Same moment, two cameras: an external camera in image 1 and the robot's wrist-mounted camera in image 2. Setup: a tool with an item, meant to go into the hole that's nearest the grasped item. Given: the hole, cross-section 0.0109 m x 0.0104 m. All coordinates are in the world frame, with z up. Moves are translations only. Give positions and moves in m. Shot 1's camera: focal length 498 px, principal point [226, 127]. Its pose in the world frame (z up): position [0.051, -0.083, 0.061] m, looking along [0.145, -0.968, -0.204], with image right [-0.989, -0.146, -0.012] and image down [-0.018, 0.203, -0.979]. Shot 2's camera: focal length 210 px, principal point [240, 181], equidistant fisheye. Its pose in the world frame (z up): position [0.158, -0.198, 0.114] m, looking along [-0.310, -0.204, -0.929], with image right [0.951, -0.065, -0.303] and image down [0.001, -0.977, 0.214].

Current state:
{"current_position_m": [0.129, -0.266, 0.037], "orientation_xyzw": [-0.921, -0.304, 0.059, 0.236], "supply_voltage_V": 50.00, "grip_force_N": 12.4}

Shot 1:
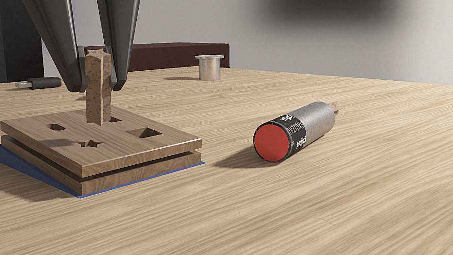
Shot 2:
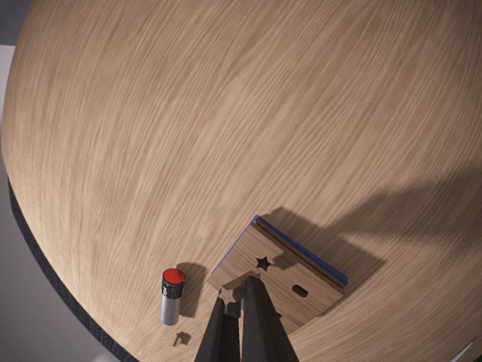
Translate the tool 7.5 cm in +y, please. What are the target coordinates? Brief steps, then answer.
Now at [0.129, -0.266, 0.037]
Move by [0.000, 0.075, 0.000]
x: 0.129 + 0.000 = 0.129
y: -0.266 + 0.075 = -0.191
z: 0.037 + 0.000 = 0.037
=> [0.129, -0.191, 0.037]

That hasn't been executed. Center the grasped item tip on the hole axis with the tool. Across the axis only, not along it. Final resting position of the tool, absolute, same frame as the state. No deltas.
[0.131, -0.262, 0.037]
